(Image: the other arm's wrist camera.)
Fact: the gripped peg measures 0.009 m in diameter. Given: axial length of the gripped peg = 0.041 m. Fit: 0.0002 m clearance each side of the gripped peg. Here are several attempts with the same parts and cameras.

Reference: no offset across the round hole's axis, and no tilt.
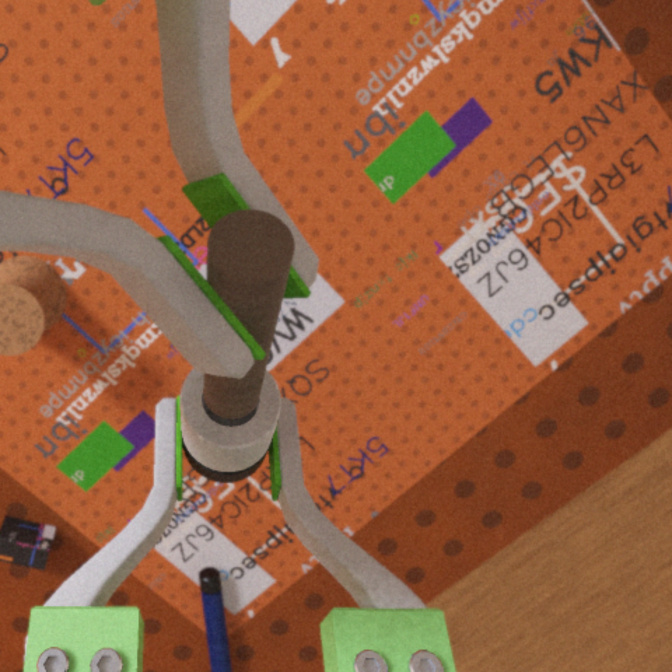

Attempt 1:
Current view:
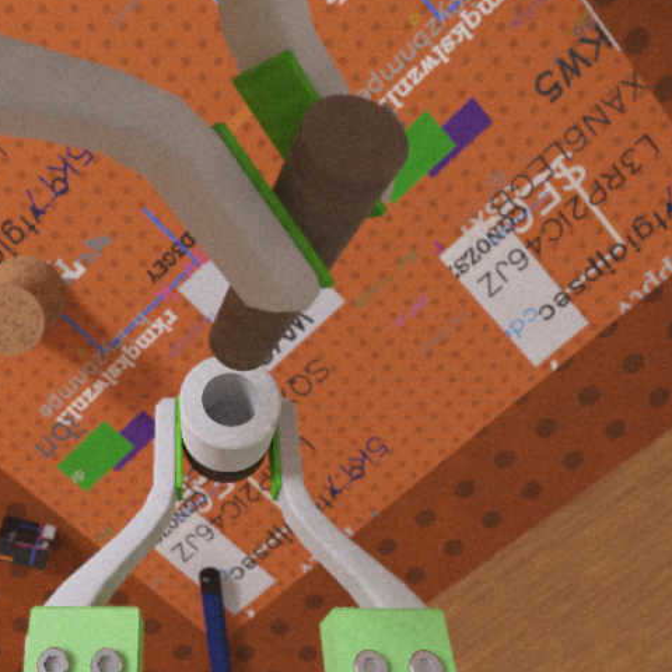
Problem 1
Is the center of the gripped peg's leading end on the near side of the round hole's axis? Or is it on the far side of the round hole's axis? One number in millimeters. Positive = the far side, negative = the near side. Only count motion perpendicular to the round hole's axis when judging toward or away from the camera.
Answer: 1

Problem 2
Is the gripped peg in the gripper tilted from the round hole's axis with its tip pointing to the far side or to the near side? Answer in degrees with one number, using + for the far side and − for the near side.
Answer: 1

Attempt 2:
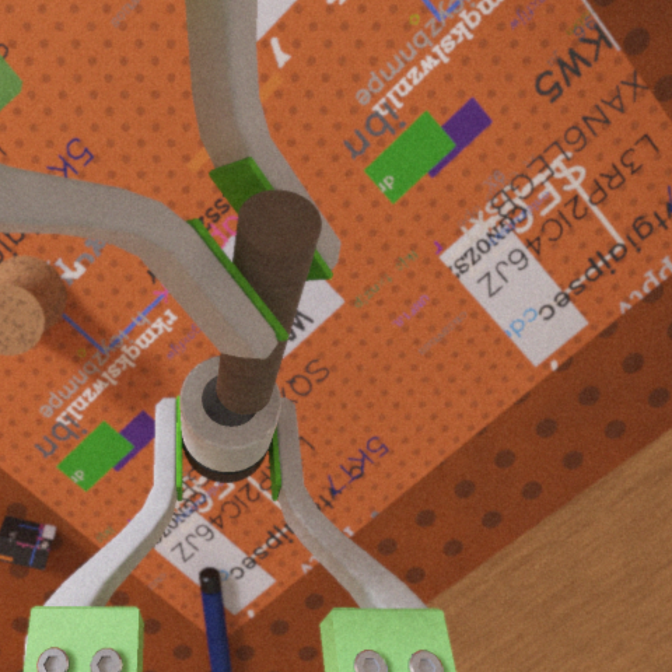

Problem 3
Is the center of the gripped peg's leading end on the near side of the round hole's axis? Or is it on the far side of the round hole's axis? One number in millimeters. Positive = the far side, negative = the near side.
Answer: 1

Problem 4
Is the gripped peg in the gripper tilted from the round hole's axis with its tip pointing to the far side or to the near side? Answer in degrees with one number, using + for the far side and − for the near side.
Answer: -4

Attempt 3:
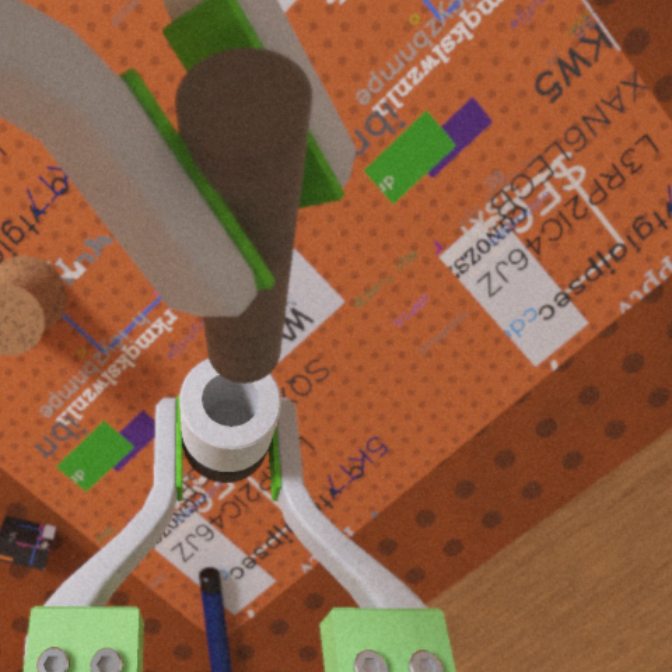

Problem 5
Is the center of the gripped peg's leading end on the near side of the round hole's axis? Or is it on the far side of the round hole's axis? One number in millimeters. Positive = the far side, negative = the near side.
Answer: -4

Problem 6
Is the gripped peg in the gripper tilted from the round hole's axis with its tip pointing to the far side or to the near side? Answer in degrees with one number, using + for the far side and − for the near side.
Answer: 2

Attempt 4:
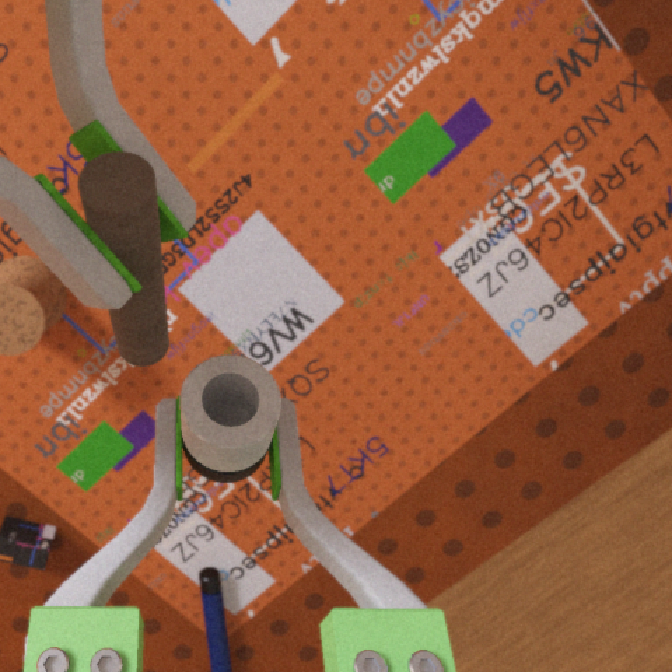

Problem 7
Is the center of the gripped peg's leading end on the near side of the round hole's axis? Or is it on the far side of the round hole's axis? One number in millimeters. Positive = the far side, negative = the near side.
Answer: 11

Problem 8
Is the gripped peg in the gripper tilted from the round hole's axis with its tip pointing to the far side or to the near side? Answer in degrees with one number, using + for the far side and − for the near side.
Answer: -1

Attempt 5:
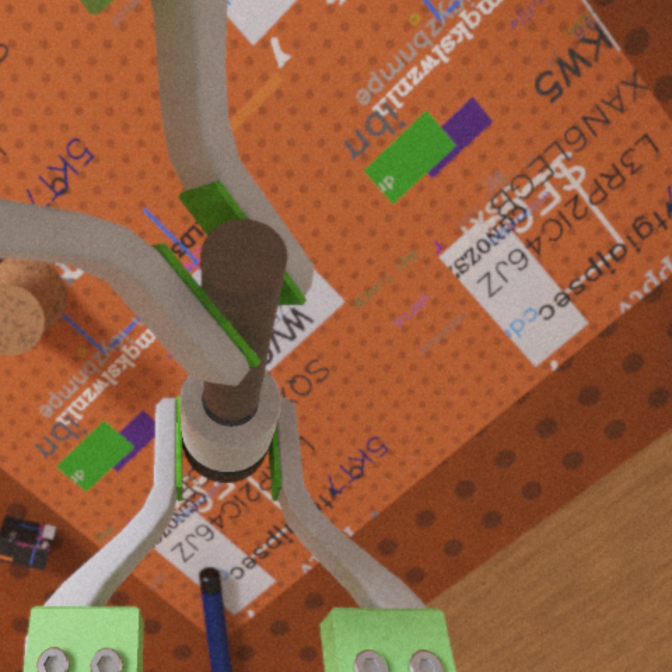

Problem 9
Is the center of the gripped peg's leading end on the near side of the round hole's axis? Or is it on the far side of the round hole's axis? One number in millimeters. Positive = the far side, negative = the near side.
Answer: 0

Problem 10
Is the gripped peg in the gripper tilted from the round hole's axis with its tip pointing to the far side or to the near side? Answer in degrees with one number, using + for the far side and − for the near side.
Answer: 1

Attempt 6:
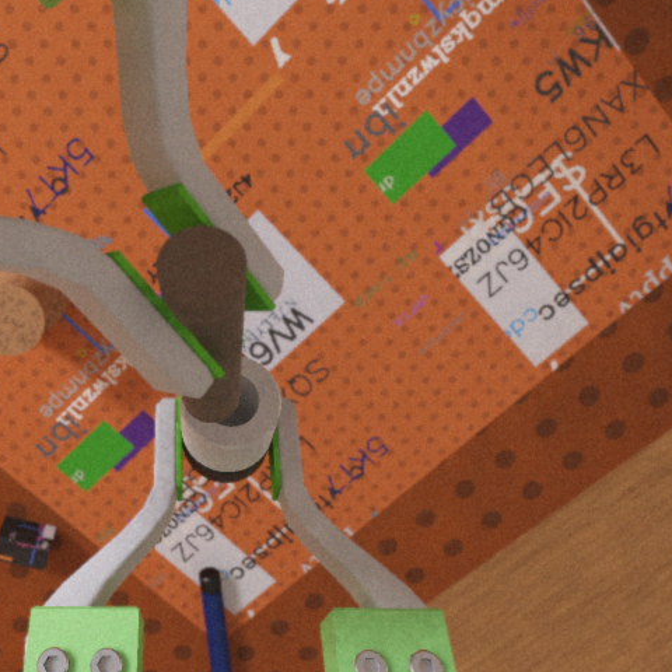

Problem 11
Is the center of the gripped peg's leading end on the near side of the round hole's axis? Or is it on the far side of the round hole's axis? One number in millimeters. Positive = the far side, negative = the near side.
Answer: -2

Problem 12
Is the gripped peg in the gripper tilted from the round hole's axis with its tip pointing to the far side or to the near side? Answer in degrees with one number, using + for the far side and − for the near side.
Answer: 4

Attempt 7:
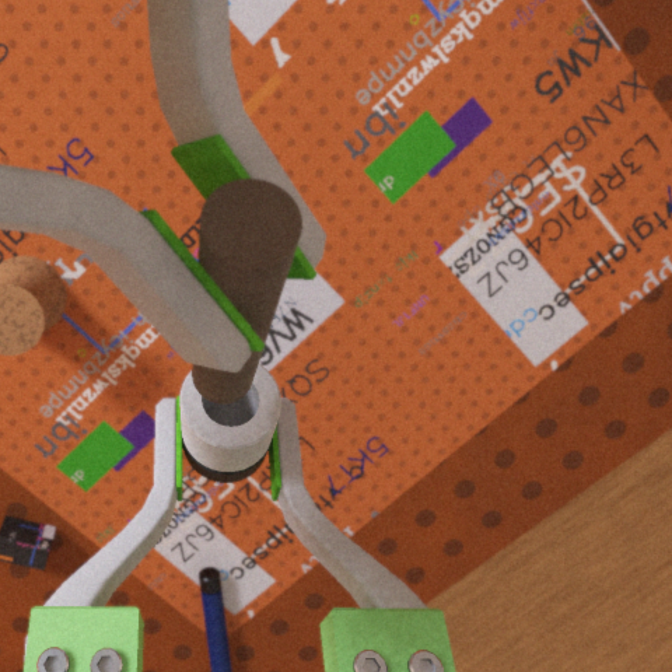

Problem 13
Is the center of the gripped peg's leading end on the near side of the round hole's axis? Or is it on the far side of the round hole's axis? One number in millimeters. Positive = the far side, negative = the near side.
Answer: -1

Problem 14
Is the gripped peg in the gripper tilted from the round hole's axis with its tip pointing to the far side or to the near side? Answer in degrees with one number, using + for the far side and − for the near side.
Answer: 4
